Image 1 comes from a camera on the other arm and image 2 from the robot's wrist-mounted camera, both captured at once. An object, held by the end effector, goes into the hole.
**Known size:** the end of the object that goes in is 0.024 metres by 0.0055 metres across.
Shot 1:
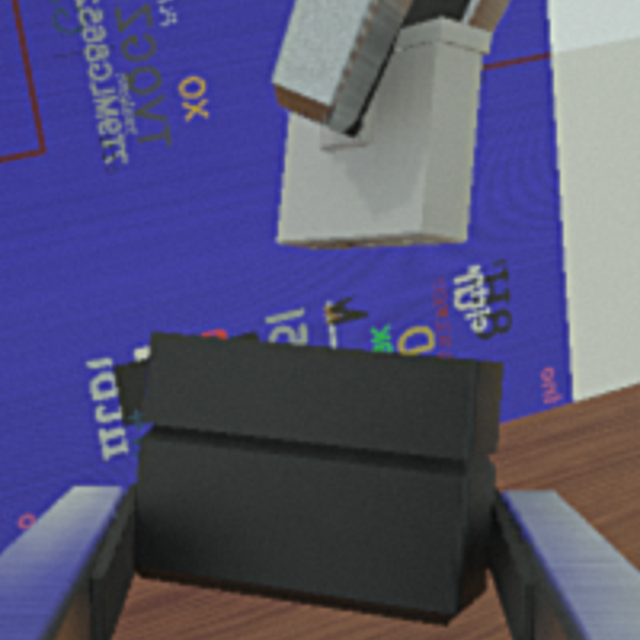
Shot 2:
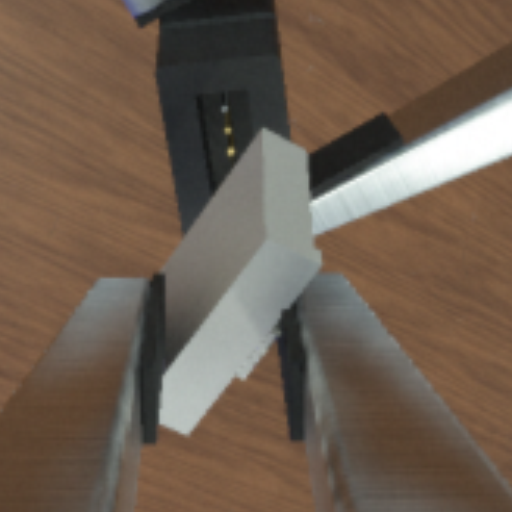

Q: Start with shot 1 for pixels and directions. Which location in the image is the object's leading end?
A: [365, 243]
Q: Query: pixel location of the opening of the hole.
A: [328, 346]
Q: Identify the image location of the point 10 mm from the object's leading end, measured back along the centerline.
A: [374, 144]
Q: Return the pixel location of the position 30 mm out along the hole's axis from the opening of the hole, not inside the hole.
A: [354, 49]
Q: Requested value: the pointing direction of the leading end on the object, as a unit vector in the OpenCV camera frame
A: [-0.09, 0.99, -0.10]
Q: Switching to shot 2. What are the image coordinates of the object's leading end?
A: [227, 215]
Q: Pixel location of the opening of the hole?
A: [233, 179]
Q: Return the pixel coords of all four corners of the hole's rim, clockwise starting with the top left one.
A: [195, 94], [247, 89], [269, 257], [221, 262]
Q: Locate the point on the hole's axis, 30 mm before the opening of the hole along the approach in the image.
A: [238, 358]
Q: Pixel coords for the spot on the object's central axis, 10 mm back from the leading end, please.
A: [226, 274]
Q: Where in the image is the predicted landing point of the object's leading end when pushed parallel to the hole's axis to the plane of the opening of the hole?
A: [226, 161]
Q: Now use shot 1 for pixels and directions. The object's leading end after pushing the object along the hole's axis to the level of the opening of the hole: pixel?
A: [356, 348]
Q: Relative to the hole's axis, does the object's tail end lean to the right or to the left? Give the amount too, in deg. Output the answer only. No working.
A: 0 deg
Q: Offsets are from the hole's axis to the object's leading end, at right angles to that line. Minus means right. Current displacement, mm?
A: -2.7 mm
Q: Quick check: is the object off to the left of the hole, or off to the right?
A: It's off to the right.
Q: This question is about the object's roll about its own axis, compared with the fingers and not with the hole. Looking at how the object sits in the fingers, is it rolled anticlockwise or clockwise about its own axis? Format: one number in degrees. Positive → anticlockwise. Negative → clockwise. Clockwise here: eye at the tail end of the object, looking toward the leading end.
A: -31
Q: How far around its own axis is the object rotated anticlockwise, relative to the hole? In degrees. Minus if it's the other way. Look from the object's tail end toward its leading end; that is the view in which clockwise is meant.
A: -37
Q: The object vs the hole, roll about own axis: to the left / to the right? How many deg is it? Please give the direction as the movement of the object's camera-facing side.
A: 37 deg left
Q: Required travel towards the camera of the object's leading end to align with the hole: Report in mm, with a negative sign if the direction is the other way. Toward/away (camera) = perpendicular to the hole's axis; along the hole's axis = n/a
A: -0.3
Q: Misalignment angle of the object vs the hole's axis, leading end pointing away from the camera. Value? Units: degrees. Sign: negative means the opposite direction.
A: -1
